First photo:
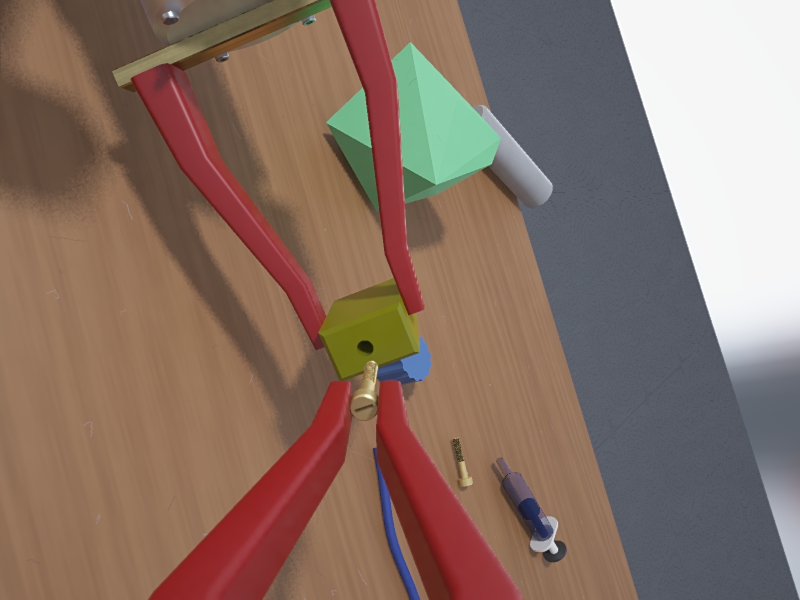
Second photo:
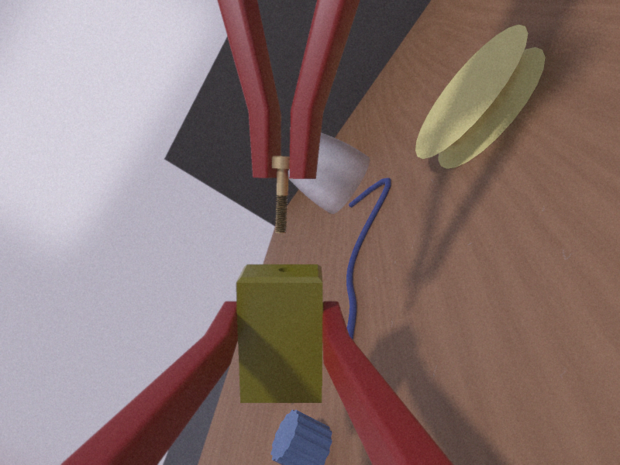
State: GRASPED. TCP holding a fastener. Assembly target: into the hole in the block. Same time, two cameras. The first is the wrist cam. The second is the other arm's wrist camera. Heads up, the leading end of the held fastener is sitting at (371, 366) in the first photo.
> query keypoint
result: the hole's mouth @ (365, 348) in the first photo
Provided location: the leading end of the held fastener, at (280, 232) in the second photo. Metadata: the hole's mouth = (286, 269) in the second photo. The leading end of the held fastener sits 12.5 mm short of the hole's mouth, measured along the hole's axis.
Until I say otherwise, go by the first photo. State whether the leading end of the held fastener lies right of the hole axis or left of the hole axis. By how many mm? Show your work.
Tip at (371, 366), hole at (365, 348)
Gap along the axis ≈ 12.5 mm
Pushed straight in, it lands at (373, 353)
Its miss has a component of 9.1 px right
Scale that way ≈ 3.13 px/mm
Offset = 9.1 / 3.13 = 2.9 mm
Answer: right, 2.9 mm

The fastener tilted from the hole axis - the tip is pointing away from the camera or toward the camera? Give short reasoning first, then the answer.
Tip at (371, 366)
20 mm back along its center line: (365, 398)
If it were straight, that would be at (367, 393)
The difference has a component of 5.2 px away from the camera
At about 3.51 px/mm, that's 5.2 / 3.51 = 1.5 mm
Its back end leans asin(1.5 / 20) = 4° that way, so its tip points toward the camera
Answer: toward

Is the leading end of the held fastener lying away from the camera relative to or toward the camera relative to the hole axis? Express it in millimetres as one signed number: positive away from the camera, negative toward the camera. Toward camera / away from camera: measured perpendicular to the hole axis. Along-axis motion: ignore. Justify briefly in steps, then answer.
The first photo: tip at (371, 366), hole at (365, 348)
The second photo: tip at (280, 232), hole at (286, 269)
Let g be the gap along the axis, d the offset away from the first photo's camera, and s the offset to the right in the first photo
s ≈ 2.9 mm
In the first photo it looks 5.1 mm out along the axis: 0.32 g + 0.95 d - 0.02 s = 5.1
In the second photo it looks 12.7 mm out along the axis: 0.96 g + 0.24 d + 0.17 s = 12.7
Solving: g = 12.4 mm, d = 1.3 mm
Answer: 1.3
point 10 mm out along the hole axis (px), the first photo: (363, 358)
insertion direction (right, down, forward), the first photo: [0.00, -0.24, 0.97]
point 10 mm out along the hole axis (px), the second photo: (285, 241)
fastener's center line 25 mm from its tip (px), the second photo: (283, 158)
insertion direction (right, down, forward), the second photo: [0.00, 0.98, 0.21]
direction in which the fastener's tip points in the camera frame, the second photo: [-0.05, 0.99, 0.15]
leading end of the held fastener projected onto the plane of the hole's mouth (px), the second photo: (281, 267)
